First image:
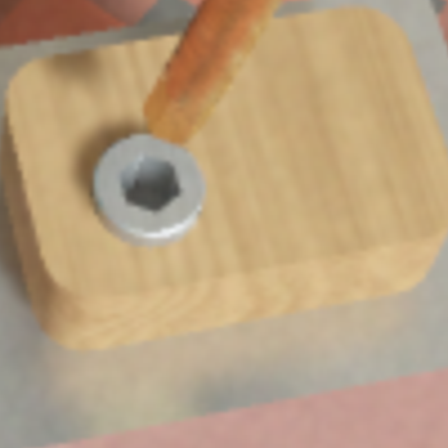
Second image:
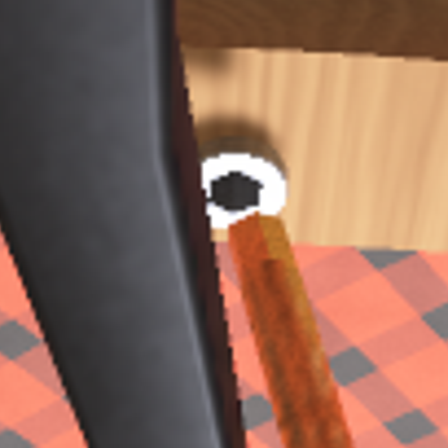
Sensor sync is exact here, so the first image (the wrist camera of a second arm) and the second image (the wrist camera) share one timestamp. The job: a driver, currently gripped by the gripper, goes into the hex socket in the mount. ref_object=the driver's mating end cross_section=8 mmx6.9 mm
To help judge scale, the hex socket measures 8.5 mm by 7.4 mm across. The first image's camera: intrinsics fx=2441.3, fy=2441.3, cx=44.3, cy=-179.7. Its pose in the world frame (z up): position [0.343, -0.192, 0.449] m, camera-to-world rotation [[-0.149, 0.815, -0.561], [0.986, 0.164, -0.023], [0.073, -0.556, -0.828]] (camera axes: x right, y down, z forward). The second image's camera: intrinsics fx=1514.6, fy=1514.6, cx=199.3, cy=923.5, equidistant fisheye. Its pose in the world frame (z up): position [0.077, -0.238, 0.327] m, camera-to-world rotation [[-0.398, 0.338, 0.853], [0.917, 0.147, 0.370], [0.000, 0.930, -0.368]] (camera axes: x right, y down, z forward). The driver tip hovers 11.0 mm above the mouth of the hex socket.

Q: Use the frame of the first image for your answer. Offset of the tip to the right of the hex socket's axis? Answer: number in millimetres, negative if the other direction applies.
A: 0.6
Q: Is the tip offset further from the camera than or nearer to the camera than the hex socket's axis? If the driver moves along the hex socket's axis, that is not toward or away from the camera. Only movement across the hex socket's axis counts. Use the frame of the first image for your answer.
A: Further
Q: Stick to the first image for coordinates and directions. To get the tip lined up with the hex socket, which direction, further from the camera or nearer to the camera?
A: Nearer
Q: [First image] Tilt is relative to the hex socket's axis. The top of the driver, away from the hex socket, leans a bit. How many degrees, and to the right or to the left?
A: 9° to the right
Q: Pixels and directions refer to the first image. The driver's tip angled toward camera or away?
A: toward
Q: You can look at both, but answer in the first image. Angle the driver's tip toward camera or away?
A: away
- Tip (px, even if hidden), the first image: (170, 120)
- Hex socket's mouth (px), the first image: (149, 183)
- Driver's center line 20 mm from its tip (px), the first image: (218, 40)
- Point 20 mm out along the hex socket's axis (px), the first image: (167, 111)
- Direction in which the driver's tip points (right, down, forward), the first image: [-0.24, 0.57, 0.78]
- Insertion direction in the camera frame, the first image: [-0.07, 0.56, 0.83]
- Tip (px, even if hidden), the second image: (254, 229)
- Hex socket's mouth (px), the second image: (234, 192)
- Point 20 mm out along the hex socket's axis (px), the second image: (237, 291)
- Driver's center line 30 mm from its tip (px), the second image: (303, 395)
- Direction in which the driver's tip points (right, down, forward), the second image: [-0.17, -0.92, 0.36]
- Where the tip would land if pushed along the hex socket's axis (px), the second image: (252, 176)
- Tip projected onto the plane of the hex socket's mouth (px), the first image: (160, 159)
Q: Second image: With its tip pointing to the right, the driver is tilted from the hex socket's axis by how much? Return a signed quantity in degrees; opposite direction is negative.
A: -10
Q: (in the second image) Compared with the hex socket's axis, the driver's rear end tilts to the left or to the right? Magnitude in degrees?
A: Right, 10°
